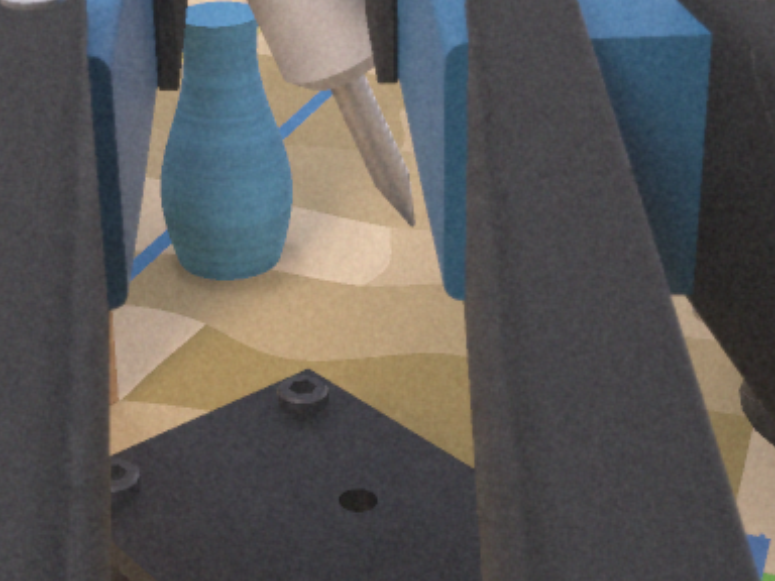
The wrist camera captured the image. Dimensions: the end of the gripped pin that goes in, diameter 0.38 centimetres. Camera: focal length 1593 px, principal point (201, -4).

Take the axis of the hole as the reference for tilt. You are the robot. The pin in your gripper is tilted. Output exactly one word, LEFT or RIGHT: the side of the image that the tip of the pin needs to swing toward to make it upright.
LEFT

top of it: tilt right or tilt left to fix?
right

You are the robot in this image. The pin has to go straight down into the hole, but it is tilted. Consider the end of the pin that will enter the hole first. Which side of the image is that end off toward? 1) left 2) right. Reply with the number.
2

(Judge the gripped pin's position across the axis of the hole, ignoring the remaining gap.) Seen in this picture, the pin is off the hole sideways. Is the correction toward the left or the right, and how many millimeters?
Toward the left, 6.3 mm
